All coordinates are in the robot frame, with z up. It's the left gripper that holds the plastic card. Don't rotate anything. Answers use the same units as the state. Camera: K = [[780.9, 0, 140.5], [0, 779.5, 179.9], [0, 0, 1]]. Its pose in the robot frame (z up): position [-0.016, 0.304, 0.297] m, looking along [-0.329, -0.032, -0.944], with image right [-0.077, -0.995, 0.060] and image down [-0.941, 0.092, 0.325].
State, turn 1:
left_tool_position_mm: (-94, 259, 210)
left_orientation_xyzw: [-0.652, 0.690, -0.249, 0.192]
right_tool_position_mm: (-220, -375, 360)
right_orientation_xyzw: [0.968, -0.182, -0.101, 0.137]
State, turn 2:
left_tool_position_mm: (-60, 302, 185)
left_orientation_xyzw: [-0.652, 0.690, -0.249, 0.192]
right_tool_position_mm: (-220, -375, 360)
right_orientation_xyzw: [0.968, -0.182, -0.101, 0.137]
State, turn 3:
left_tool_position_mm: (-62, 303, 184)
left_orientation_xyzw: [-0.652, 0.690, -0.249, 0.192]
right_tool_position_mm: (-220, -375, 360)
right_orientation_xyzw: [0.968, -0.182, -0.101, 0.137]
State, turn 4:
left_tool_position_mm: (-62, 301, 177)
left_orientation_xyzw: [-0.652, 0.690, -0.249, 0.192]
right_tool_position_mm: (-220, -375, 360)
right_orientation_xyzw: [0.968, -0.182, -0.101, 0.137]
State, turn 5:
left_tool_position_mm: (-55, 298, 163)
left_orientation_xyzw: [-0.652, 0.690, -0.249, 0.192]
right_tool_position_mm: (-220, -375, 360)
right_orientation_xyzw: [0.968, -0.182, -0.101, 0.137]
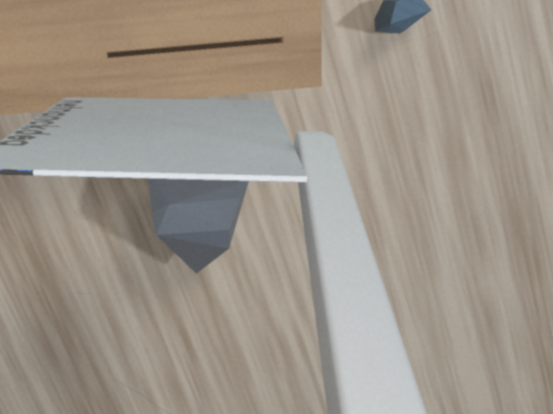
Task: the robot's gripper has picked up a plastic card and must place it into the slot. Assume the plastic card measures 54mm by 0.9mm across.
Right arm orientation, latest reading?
[0.968, -0.182, -0.101, 0.137]

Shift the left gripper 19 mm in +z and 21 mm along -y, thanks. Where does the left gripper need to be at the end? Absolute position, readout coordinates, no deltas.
(-55, 277, 182)

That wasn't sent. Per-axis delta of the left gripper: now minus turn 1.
(39, 39, -47)
